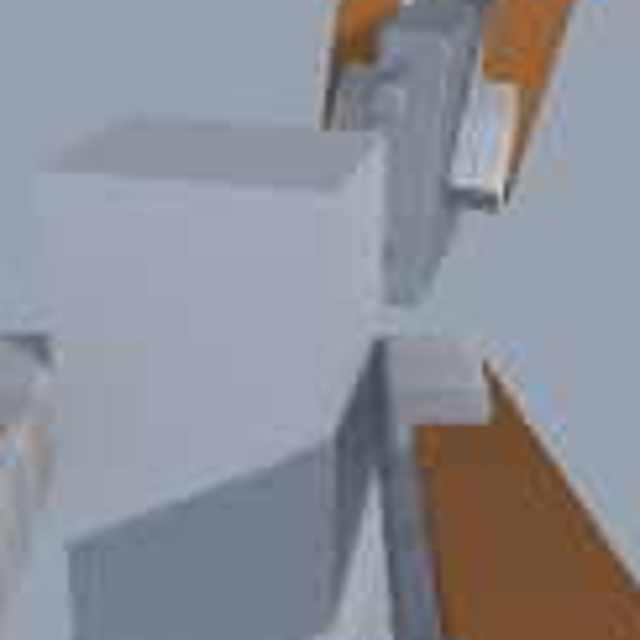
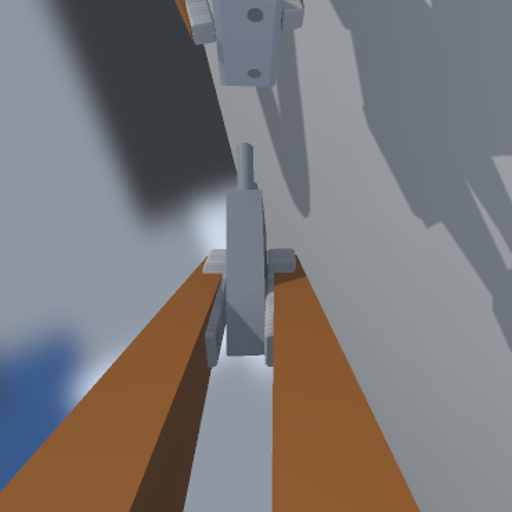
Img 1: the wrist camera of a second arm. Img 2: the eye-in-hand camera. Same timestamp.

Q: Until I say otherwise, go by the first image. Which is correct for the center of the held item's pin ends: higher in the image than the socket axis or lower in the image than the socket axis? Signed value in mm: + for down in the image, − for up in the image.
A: +2.0
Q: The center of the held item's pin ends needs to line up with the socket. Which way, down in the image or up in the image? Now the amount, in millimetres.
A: Up, 2.0 mm
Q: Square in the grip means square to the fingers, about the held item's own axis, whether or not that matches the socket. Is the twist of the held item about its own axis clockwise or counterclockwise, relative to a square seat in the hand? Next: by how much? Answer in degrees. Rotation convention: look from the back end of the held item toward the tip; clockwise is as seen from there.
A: 0 degrees
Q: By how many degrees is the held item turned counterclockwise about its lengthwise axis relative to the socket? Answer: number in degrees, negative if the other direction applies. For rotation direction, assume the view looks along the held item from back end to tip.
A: +4
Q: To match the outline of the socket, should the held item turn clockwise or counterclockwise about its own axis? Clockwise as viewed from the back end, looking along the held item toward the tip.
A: Clockwise
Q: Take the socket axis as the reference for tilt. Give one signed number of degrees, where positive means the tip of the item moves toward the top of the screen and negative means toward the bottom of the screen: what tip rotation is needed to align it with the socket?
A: -2
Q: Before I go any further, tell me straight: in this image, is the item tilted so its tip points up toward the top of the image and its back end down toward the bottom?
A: Yes
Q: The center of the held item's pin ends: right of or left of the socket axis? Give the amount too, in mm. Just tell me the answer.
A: Right, 2.2 mm
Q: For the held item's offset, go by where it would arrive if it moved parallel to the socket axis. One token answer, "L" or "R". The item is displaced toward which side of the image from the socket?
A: R
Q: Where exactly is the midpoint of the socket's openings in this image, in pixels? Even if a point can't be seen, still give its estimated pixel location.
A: (237, 340)
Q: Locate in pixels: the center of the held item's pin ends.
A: (375, 207)
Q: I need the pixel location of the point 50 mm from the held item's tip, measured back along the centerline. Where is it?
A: (443, 112)
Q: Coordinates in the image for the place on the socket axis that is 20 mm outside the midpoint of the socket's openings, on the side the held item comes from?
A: (301, 258)
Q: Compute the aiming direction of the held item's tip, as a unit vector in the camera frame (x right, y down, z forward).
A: [-0.24, 0.34, -0.91]
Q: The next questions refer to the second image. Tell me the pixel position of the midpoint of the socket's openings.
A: (254, 47)
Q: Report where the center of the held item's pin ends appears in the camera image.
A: (248, 166)
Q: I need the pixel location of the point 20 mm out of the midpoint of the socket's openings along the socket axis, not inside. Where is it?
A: (255, 97)
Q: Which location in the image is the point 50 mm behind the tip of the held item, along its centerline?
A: (251, 341)
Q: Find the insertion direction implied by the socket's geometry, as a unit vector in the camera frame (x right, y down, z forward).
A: [-0.03, -0.95, 0.31]
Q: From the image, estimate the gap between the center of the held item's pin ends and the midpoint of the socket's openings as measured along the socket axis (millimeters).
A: 43.1 mm
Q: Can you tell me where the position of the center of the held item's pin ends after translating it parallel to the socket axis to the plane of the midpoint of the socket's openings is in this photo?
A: (248, 52)
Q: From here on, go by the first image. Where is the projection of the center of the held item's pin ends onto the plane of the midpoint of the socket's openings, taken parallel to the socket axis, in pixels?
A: (262, 364)
